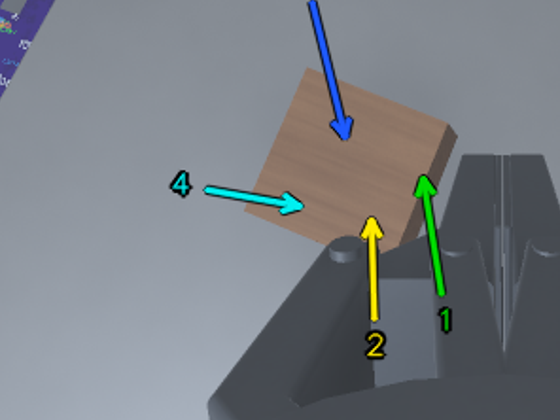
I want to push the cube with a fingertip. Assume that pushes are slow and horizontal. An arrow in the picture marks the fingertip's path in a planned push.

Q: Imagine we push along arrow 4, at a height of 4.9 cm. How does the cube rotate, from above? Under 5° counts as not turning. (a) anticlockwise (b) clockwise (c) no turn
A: a
